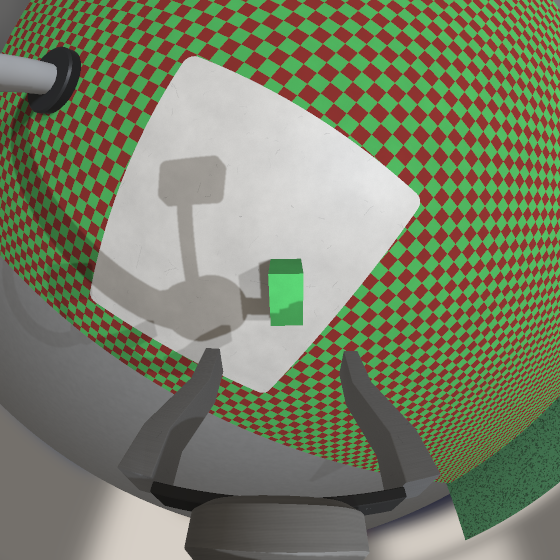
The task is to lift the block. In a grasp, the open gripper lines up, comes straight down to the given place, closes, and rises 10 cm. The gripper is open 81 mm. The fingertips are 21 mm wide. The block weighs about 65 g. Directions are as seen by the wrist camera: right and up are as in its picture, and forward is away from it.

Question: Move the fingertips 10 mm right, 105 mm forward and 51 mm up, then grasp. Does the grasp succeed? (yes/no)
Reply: yes

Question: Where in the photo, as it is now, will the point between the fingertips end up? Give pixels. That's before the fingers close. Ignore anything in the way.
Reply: (290, 284)

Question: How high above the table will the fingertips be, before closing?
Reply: 11 mm

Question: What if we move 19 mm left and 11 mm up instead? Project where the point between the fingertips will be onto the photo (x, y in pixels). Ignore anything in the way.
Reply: (252, 347)

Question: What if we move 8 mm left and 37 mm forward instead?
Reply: (271, 349)

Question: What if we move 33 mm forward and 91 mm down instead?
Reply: (281, 445)

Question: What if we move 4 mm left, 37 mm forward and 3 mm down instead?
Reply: (276, 353)

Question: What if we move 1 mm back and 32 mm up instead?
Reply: (281, 316)

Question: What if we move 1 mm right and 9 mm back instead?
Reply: (282, 367)

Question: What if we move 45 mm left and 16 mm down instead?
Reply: (216, 383)

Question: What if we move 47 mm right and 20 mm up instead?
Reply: (351, 333)
